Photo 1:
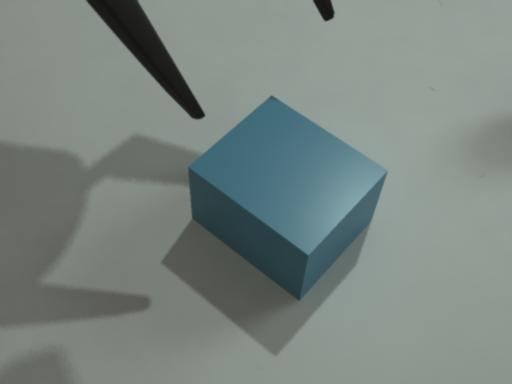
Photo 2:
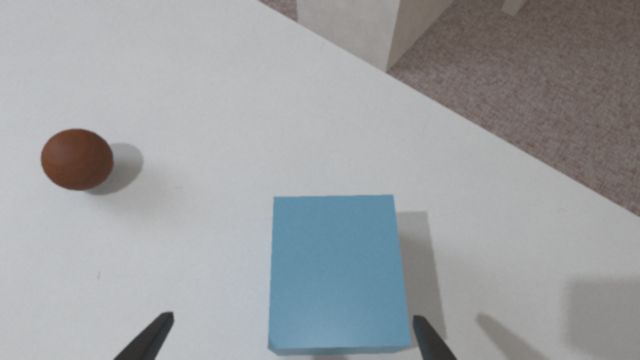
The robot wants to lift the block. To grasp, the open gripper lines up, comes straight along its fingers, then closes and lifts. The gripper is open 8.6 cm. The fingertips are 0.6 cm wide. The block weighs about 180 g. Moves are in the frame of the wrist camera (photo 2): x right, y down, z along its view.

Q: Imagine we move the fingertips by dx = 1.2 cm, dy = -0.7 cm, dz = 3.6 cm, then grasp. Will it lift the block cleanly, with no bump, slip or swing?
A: No.

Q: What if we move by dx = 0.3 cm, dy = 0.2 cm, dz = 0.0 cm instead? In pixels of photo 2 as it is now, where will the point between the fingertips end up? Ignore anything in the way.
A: (300, 325)

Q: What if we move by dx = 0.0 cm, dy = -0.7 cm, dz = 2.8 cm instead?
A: (297, 279)
